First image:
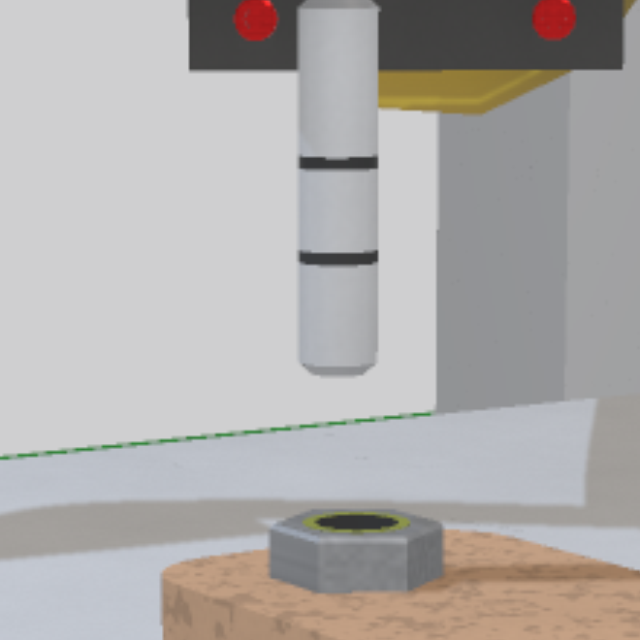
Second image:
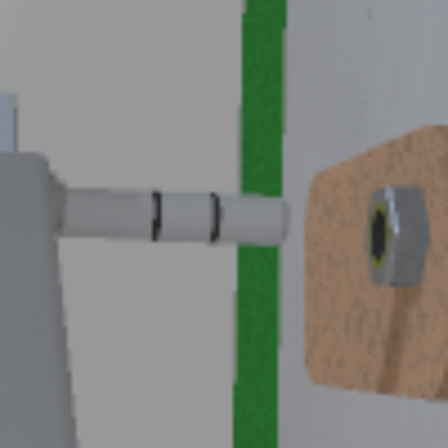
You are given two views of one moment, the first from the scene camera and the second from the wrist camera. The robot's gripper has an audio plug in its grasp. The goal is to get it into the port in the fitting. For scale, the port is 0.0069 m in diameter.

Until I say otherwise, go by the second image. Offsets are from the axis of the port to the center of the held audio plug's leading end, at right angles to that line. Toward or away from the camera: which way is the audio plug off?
Toward the camera

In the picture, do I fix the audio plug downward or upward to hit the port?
Fix it downward in the picture.
